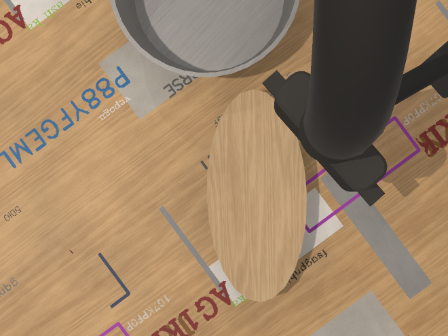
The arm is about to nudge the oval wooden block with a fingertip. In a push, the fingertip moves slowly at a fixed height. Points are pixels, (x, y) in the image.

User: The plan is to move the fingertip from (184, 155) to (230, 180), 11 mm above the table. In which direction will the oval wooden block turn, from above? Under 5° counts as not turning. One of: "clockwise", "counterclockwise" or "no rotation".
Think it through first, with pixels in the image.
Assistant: In the image, it goes mostly right.
The center of mass is at (256, 195).
The push's line passes through the center of mass.
Pushing right, through the center of mass, slides it with almost no turn.
Answer: no rotation
